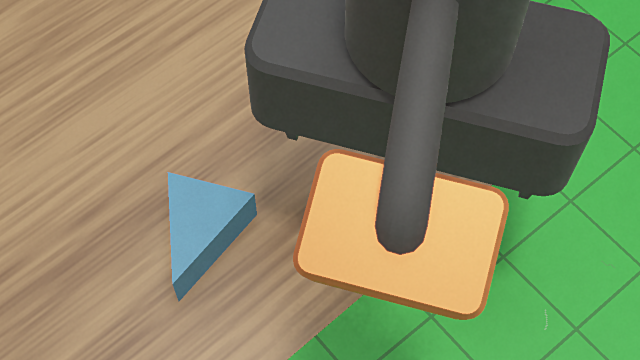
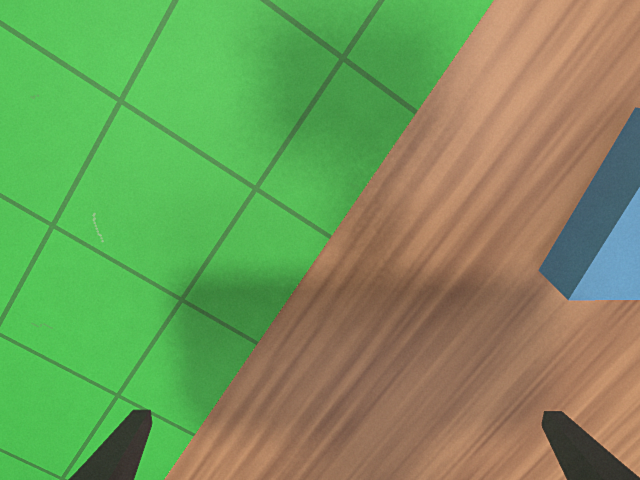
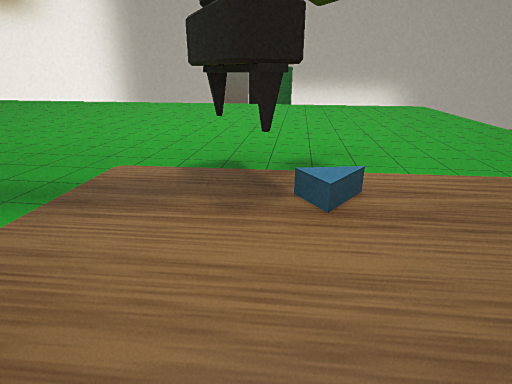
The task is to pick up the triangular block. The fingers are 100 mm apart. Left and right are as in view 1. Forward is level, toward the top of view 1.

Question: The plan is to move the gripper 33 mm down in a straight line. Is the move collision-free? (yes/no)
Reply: yes
